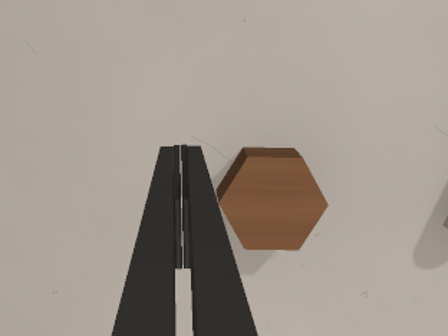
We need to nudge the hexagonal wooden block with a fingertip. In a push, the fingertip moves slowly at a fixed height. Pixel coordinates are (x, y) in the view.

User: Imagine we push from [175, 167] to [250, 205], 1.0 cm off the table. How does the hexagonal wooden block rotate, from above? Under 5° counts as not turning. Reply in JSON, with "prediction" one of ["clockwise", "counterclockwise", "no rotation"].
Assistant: {"prediction": "counterclockwise"}
